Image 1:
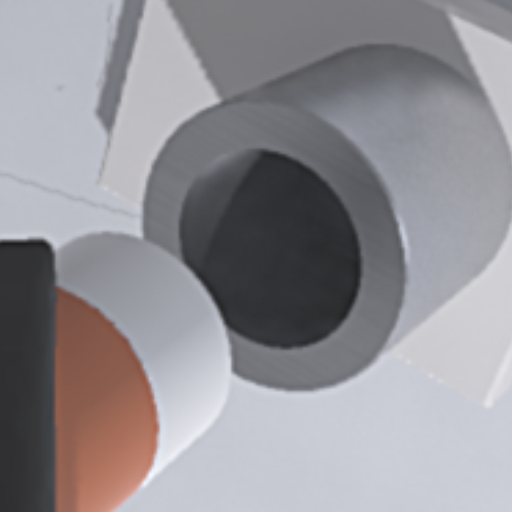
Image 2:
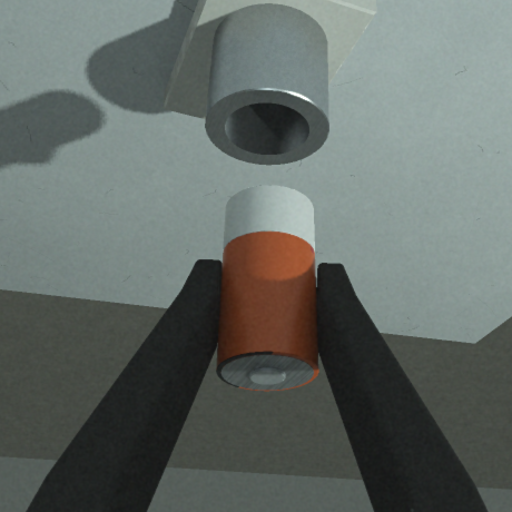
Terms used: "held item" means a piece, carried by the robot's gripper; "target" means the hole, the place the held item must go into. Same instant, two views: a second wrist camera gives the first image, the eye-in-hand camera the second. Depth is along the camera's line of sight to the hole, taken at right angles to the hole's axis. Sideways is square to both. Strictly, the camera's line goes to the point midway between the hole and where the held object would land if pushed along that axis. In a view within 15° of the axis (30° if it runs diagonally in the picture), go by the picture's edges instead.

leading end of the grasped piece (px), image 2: x=269, y=210
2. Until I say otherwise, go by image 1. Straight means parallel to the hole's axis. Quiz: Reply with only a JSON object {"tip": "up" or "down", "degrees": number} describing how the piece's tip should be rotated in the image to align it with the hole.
{"tip": "down", "degrees": 3}
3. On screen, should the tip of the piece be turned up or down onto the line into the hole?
down
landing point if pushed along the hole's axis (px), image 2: x=272, y=132
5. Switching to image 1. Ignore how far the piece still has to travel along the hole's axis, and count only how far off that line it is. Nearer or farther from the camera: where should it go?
nearer
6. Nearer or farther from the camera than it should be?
farther
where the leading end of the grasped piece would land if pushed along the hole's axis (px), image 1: x=258, y=261
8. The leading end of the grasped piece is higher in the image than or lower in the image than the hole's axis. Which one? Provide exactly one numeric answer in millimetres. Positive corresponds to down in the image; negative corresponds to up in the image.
0.5
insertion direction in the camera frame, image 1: [0.52, -0.33, 0.79]
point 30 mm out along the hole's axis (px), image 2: x=264, y=211
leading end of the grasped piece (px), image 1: x=130, y=340
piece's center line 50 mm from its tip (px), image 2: x=267, y=373
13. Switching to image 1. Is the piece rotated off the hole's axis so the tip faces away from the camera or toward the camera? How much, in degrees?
away, 2°
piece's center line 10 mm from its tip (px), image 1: x=80, y=376
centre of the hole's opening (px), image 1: x=267, y=251
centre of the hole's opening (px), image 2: x=267, y=130
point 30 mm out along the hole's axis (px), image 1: x=131, y=334
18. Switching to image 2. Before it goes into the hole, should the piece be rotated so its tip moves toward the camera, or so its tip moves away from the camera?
It should be rotated so its tip moves toward the camera.
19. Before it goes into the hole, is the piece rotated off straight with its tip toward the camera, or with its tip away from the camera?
It's rotated with its tip away from the camera.
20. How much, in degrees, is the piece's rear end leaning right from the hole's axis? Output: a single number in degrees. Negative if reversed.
1
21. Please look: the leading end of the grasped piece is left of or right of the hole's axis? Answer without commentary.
right
